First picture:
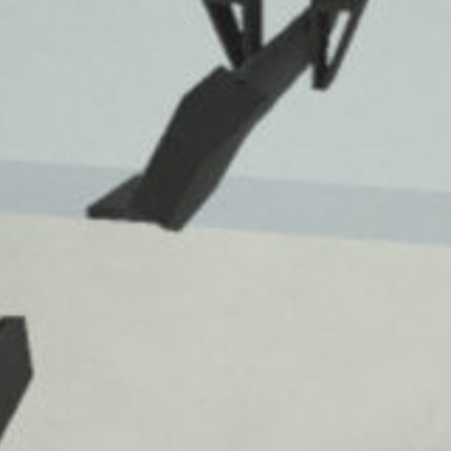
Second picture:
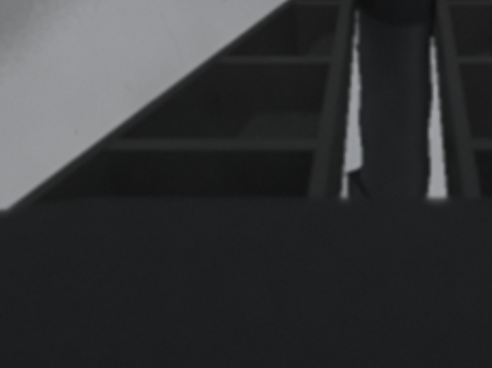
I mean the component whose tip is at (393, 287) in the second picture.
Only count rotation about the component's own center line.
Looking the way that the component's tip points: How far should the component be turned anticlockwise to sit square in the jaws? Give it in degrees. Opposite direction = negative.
-30

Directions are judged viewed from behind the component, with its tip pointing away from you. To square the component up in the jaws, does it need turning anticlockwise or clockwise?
clockwise

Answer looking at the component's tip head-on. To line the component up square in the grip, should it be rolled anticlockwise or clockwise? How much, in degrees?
anticlockwise, 30°

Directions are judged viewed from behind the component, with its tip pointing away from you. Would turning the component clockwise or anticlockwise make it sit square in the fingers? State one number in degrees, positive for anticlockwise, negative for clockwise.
-30
